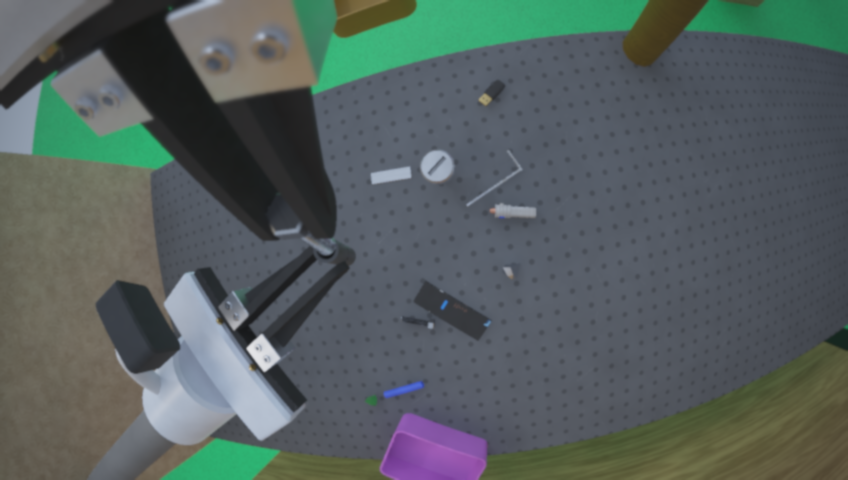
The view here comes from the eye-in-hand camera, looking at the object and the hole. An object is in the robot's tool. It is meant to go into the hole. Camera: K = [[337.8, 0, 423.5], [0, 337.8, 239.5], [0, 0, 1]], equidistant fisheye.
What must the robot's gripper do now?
Swing the object's tail end 3° right and 8° down in the image, pivoting on its tip. Move the object 5 mm left. Then guide it straight in.
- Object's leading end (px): (327, 245)
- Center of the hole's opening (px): (325, 249)
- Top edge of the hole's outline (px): (326, 239)
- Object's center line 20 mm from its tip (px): (310, 232)
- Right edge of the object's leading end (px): (336, 245)
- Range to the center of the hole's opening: 15.4 cm
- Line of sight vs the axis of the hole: 14°
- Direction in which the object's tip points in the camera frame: [0.01, 0.24, 0.97]
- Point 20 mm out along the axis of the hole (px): (314, 245)
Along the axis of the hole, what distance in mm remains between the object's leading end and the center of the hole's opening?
Unclear from nearly end-on: probably 14 to 31 mm. A side view would settle it.
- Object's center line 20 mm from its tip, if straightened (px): (313, 240)
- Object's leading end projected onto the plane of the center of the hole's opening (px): (336, 248)
